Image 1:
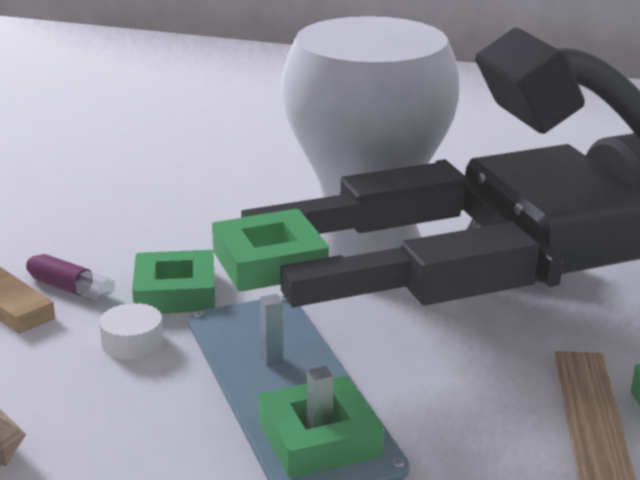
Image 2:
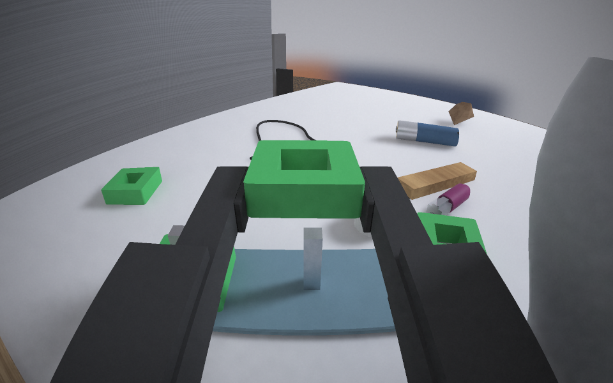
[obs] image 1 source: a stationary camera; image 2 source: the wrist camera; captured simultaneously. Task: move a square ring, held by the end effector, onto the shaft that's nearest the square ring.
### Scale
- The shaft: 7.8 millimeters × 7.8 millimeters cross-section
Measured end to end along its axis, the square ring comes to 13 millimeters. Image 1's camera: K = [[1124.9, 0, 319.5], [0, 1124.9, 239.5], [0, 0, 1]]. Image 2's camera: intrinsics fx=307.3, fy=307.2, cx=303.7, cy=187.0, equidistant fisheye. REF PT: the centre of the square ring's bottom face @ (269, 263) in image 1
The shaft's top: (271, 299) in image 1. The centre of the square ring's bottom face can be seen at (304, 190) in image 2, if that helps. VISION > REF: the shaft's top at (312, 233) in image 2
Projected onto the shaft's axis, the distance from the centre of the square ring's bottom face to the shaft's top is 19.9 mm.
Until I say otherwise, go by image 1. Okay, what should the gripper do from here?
Shift the square ring 4.0 mm farther from the camera. Then slide it straight on.
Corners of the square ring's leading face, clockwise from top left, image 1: (212, 250), (298, 236), (330, 276), (238, 292)
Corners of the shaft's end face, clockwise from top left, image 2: (303, 227), (321, 227), (322, 238), (303, 238)
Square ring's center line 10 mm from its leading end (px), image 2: (304, 166)
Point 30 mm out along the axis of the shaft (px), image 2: (314, 168)
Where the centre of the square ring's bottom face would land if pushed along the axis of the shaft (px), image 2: (304, 230)
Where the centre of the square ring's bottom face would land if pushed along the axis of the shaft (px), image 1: (270, 304)
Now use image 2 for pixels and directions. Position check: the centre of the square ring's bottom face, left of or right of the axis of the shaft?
Left
